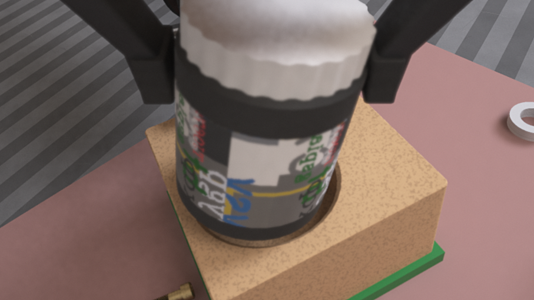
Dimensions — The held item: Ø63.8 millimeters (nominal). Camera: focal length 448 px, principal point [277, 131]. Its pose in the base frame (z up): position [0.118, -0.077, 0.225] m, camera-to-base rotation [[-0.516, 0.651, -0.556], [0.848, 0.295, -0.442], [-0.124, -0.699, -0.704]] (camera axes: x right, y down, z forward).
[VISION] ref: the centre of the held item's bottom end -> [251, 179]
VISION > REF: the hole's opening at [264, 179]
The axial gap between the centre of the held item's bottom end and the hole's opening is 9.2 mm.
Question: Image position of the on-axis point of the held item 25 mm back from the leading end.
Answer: [257, 139]
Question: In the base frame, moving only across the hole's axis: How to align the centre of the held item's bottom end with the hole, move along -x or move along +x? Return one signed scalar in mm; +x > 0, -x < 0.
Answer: -8
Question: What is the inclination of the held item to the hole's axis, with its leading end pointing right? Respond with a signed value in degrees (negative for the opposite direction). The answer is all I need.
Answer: -16
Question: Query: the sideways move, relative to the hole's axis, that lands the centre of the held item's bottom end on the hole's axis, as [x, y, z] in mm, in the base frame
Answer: [-8.1, 0.0, 0.0]
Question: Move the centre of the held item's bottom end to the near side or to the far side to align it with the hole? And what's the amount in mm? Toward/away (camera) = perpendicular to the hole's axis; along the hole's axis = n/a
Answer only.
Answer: 6 mm to the far side
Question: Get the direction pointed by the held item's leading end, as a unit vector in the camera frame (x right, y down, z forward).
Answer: [-0.15, 0.72, 0.68]
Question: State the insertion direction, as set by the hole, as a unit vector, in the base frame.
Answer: [0.00, 0.00, -1.00]
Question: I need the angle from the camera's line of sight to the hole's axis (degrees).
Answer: 40
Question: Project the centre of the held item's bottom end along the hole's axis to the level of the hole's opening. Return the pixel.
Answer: [254, 192]
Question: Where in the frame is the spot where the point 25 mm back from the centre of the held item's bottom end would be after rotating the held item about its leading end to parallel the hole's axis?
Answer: [240, 140]
